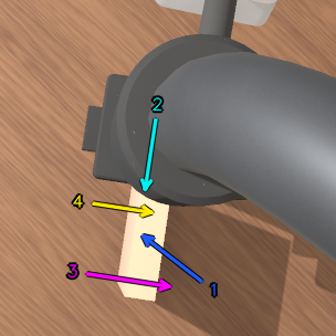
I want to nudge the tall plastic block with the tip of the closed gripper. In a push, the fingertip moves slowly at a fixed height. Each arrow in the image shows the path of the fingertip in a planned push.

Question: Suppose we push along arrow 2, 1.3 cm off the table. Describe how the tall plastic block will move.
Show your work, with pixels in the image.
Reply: The push goes from (155, 119) to (145, 189).
In the image, it goes mostly down.
The center of mass is at (142, 236). Projected to the push's height, it's at (138, 235).
The push's line passes through the center of mass.
Pushing down, through the center of mass, slides it with almost no turn.
Answer: It slides along with almost no turn.
